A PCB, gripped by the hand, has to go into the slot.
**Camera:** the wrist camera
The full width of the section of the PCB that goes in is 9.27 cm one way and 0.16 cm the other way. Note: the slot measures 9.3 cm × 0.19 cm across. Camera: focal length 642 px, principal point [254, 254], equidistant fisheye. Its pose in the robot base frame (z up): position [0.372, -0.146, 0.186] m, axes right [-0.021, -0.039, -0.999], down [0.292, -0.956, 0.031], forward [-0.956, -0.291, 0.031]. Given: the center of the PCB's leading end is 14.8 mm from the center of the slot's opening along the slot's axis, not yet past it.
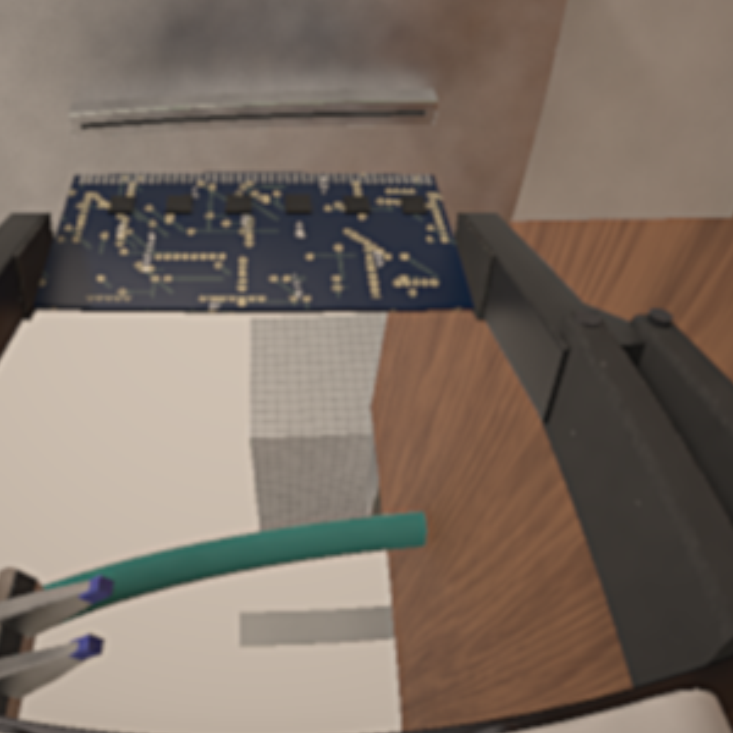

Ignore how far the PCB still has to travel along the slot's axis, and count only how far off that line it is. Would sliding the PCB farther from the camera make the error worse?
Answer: Yes

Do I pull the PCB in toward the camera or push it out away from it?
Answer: Pull it in toward the camera, 7.8 mm.

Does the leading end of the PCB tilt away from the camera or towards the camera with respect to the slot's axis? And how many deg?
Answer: 0°

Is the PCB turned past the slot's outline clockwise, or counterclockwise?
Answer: clockwise

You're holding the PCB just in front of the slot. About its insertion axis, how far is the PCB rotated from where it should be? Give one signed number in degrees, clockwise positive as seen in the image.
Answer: +3°

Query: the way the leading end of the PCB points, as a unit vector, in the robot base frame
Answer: [-0.88, 0.47, 0.00]

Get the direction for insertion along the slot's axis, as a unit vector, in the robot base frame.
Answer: [-0.88, 0.47, 0.00]

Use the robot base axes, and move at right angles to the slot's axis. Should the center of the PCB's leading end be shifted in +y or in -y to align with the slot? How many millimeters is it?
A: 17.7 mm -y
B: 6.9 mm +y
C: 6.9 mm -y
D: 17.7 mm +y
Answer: B

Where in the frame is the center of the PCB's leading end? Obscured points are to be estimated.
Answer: [254, 174]

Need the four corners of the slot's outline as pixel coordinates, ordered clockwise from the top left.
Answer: [86, 122], [419, 110], [418, 116], [88, 128]

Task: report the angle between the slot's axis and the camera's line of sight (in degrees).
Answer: 33°

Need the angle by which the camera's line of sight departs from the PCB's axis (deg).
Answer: 38°

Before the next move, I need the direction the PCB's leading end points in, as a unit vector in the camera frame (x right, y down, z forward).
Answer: [0.00, -0.71, 0.71]

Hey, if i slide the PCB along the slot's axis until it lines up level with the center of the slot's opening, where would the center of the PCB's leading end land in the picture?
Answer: [254, 140]

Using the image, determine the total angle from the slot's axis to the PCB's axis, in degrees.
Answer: 0°
